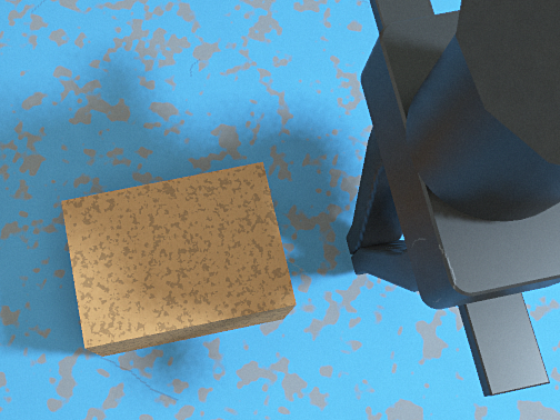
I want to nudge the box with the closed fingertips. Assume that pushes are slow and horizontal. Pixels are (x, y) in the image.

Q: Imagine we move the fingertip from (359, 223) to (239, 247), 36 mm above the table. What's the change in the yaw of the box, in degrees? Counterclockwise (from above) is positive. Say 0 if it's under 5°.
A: 0
